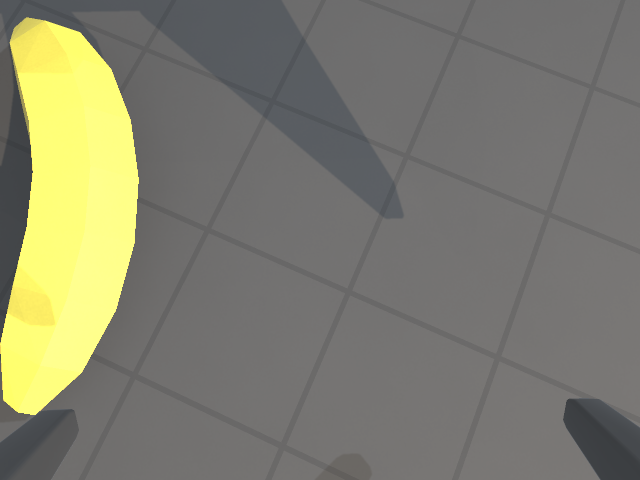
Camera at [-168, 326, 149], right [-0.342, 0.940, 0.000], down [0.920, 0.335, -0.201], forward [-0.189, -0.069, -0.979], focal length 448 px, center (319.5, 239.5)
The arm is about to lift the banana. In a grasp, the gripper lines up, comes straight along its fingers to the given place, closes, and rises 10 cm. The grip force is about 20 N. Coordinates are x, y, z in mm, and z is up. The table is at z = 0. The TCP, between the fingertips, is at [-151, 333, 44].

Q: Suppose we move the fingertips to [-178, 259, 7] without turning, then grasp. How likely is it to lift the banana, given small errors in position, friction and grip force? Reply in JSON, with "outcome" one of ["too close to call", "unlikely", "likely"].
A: {"outcome": "likely"}
